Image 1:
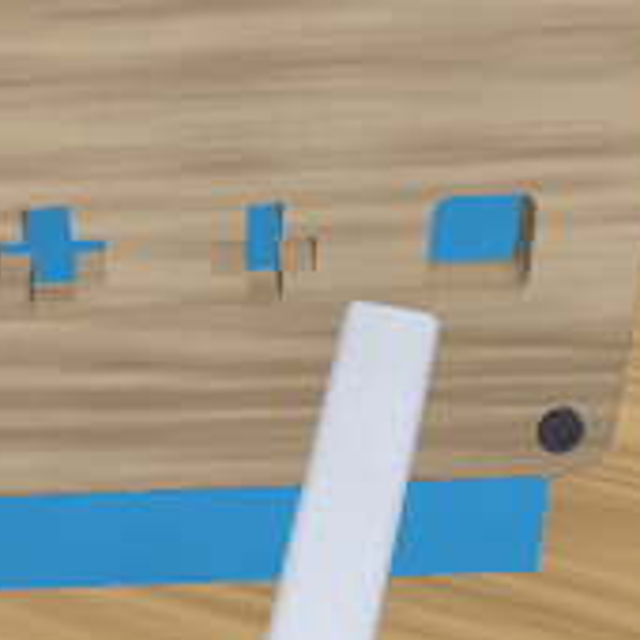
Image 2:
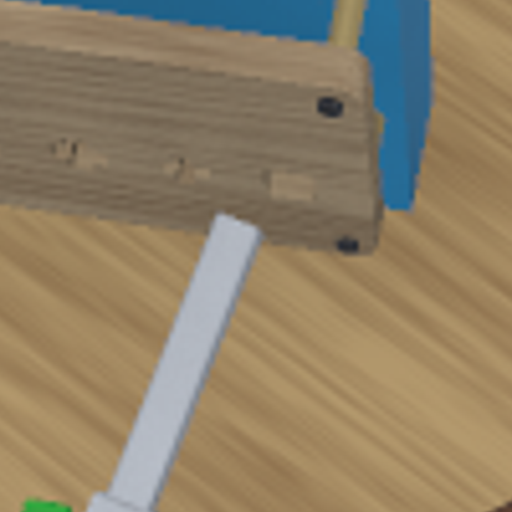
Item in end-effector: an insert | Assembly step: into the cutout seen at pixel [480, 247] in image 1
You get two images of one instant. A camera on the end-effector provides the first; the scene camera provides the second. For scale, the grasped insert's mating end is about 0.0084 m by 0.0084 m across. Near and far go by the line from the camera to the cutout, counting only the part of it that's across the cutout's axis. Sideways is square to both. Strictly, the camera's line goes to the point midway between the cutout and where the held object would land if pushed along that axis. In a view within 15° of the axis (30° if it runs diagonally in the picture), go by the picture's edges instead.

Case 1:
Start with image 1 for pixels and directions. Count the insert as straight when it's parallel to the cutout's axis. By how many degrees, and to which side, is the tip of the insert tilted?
19° to the right

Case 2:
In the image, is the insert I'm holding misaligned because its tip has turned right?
Yes

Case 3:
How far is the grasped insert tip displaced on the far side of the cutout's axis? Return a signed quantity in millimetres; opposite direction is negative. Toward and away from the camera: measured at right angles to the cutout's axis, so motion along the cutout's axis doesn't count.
2.8

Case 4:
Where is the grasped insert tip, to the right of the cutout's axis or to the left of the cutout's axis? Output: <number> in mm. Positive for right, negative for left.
-9.9

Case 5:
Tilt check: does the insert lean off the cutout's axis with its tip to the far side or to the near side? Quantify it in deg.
14 deg to the near side

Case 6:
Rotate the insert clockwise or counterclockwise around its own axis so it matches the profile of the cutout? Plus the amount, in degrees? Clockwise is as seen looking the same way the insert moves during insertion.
5 deg counterclockwise

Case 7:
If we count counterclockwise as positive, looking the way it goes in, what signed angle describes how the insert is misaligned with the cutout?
-5°
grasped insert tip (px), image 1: (387, 342)
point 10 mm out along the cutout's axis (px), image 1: (497, 298)
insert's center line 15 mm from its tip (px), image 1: (358, 473)
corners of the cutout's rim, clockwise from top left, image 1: (432, 197), (539, 193), (526, 295), (424, 299)
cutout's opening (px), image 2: (289, 186)
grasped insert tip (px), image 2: (240, 223)
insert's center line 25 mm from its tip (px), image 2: (189, 354)
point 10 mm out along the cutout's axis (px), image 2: (279, 236)
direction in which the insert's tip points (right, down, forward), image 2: [0.38, -0.92, -0.11]
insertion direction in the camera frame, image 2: [0.16, -0.96, 0.23]
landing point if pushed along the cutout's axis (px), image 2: (246, 195)
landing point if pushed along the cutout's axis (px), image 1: (381, 313)

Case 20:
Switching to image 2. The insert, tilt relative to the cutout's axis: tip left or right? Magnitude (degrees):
10 deg right

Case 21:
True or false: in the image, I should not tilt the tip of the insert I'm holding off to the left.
False
